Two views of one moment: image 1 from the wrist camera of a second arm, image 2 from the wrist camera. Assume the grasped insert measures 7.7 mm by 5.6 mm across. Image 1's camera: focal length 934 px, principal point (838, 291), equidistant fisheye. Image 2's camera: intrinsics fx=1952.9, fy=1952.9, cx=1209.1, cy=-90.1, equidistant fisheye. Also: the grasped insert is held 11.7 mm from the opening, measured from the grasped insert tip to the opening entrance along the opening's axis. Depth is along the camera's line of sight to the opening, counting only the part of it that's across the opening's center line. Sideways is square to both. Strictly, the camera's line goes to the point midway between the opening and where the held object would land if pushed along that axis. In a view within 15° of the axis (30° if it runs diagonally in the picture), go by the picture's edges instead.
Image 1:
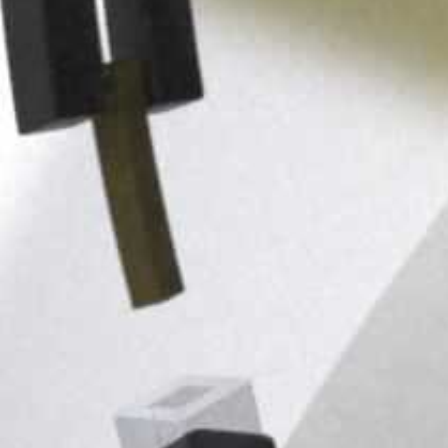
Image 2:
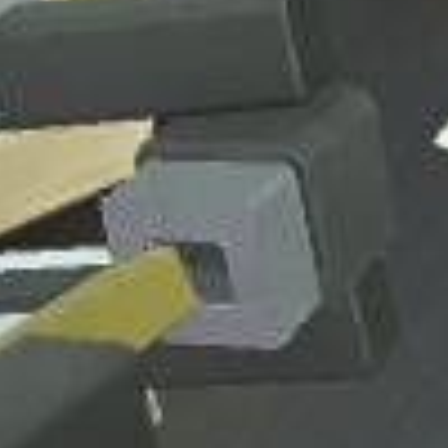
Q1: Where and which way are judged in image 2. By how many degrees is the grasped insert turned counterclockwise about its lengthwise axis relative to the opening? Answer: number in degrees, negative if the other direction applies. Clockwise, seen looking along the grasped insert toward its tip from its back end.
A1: +19

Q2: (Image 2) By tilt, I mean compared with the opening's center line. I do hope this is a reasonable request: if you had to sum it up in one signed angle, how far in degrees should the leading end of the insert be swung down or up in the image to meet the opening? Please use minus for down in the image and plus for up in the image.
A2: +6°

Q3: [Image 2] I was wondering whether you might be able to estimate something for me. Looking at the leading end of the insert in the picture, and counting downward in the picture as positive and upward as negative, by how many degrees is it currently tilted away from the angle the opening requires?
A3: +6°

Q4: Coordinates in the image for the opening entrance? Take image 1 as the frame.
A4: (182, 396)

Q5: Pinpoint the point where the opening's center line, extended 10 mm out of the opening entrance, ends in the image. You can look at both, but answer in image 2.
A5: (136, 327)

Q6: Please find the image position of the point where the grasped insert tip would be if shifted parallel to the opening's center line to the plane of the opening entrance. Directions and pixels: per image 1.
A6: (175, 385)

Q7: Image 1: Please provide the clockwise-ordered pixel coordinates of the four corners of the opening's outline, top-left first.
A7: (148, 405), (185, 384), (215, 387), (178, 408)

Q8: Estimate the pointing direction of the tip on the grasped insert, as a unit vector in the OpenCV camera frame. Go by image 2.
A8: [0.00, -0.14, 0.99]

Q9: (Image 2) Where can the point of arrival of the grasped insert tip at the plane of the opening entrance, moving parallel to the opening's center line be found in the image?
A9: (215, 227)

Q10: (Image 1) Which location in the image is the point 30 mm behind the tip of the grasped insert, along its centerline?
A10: (113, 76)

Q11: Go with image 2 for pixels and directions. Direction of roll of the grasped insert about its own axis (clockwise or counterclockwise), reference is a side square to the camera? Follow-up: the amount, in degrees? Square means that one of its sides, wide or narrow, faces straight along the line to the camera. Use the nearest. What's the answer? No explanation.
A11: clockwise, 10 degrees

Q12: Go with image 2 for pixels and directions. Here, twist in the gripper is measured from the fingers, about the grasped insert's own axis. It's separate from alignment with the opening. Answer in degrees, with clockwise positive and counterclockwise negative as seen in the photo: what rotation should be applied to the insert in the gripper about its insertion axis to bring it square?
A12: +19°

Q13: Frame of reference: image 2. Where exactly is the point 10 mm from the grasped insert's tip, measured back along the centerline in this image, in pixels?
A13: (87, 331)

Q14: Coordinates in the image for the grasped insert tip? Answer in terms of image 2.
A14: (150, 289)

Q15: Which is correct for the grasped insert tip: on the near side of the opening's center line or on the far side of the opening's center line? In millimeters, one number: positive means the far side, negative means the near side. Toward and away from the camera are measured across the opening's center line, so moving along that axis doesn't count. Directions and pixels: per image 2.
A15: -6

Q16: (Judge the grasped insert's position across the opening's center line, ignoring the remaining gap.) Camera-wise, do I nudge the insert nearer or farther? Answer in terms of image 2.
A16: farther

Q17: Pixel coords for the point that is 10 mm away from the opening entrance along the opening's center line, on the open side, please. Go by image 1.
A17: (167, 321)

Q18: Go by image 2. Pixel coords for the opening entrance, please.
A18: (189, 273)

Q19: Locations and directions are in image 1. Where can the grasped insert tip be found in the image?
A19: (159, 300)
